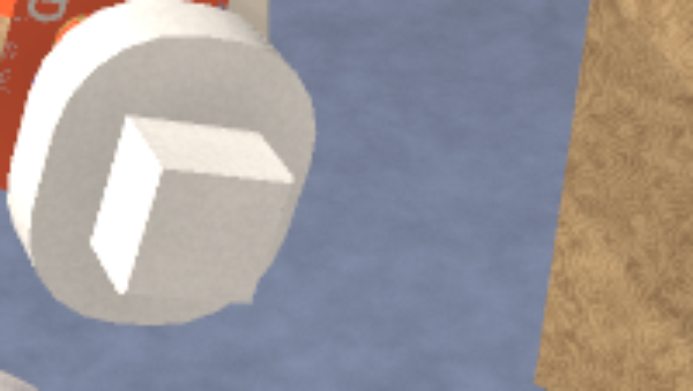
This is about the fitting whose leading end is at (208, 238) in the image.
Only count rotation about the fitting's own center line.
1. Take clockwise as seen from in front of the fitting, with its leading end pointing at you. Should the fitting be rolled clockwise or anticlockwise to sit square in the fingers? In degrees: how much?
18° anticlockwise
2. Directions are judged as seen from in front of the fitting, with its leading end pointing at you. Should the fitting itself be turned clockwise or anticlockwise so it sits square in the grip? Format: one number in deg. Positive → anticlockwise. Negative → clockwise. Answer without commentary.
18
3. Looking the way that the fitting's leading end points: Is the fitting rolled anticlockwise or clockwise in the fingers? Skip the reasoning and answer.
anticlockwise
